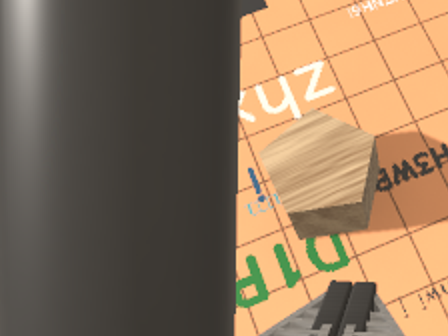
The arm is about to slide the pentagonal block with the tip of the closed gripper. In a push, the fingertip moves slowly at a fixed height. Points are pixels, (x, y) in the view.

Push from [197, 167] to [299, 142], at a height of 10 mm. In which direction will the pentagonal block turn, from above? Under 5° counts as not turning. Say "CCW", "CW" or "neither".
CW
